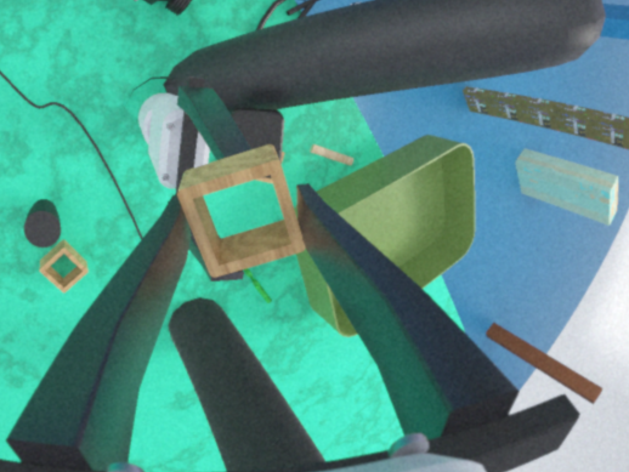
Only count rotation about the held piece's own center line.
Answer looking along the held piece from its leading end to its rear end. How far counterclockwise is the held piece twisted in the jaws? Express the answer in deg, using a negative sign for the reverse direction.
-13
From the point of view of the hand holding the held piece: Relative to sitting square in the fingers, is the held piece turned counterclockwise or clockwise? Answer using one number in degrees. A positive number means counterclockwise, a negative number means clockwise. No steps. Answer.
13
